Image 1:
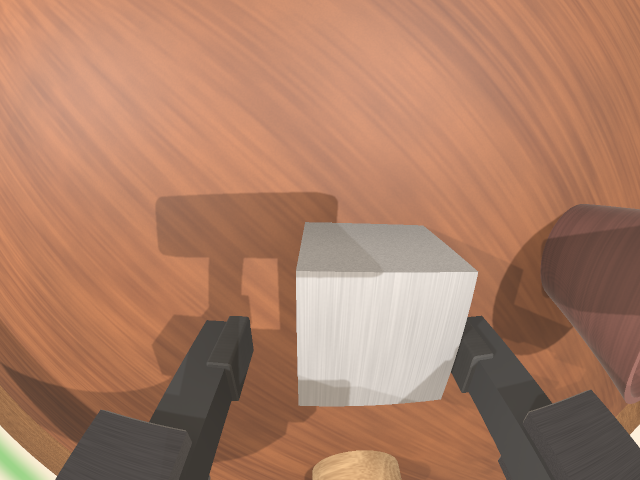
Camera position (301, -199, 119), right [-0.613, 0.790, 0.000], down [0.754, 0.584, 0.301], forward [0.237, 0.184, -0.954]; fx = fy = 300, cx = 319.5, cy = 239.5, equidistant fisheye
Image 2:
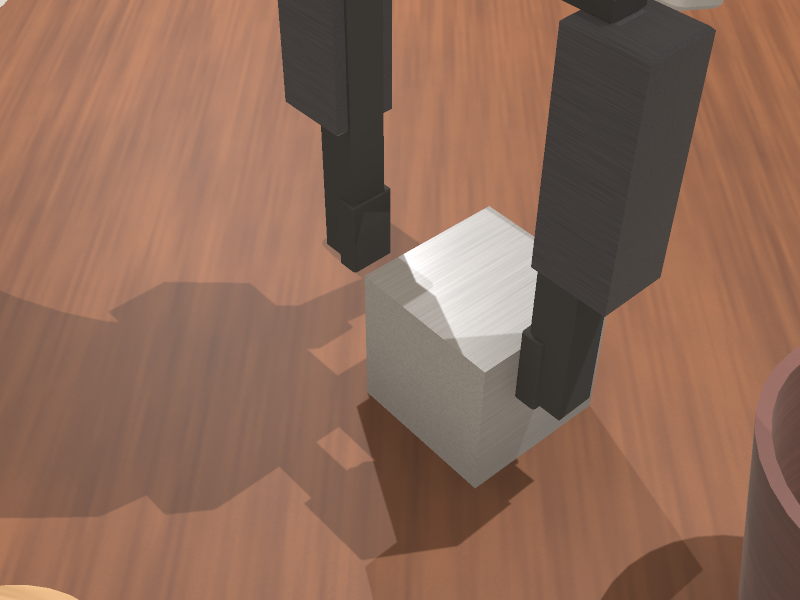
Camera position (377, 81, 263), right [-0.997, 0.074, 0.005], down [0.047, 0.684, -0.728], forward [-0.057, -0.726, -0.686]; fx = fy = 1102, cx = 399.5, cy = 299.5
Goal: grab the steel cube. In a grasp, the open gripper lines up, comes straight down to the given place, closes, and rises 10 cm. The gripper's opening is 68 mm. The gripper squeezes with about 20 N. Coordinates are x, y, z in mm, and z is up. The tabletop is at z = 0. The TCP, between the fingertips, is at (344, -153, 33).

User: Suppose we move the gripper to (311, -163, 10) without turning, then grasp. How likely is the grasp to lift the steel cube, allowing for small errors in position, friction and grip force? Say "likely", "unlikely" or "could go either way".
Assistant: could go either way

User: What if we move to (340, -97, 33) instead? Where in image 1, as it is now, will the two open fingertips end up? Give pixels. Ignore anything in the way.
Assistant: (375, 393) and (514, 373)

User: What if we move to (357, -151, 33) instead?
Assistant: (238, 356) and (418, 354)

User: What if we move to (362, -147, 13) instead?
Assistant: (251, 340) and (404, 339)
